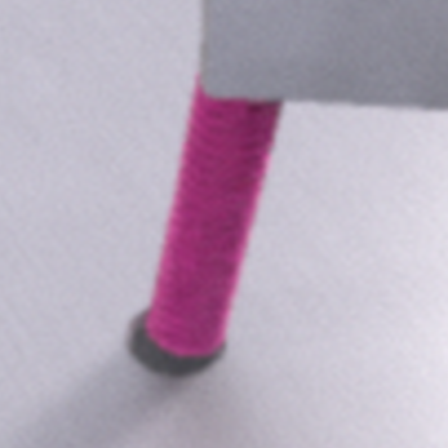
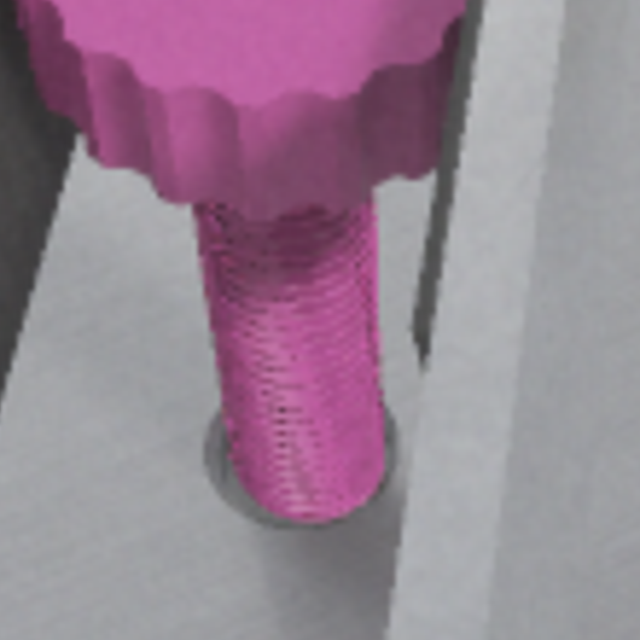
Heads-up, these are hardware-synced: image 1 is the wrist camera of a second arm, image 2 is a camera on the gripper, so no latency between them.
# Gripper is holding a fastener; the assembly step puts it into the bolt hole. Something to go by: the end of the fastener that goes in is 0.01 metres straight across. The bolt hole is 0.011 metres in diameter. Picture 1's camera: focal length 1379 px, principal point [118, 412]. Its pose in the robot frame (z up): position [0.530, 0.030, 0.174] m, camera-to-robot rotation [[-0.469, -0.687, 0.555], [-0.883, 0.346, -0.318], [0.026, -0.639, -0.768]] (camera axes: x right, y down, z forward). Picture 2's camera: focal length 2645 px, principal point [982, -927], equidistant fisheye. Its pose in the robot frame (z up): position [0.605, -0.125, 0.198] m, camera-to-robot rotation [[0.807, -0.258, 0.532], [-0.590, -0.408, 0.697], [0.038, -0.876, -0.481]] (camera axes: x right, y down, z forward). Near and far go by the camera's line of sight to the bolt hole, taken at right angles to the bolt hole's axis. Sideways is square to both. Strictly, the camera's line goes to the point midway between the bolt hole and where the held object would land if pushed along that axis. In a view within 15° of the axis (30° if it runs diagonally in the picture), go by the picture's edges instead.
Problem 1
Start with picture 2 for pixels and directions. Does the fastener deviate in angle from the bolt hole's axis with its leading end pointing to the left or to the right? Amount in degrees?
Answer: 4° left
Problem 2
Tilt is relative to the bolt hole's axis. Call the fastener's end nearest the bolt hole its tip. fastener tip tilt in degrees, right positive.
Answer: -4
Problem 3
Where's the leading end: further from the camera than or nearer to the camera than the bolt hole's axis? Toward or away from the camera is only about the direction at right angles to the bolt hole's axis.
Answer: nearer
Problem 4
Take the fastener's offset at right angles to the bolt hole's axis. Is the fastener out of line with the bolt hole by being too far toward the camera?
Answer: Yes
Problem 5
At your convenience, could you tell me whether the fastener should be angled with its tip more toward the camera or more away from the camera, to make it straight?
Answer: Toward
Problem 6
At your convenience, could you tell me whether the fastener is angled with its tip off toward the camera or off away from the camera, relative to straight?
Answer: Away
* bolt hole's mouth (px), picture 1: [175, 339]
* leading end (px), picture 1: [185, 331]
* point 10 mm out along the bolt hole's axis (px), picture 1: [180, 281]
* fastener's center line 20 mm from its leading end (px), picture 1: [215, 197]
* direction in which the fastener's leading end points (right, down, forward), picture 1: [-0.14, 0.71, 0.69]
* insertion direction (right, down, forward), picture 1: [-0.03, 0.64, 0.77]
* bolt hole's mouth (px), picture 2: [301, 447]
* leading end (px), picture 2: [308, 455]
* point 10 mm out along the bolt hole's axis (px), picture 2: [276, 363]
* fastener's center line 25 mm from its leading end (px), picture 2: [289, 269]
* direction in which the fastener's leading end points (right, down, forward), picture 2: [-0.16, 0.81, 0.56]
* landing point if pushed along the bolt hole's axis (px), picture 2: [310, 462]
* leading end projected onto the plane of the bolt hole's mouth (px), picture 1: [184, 335]
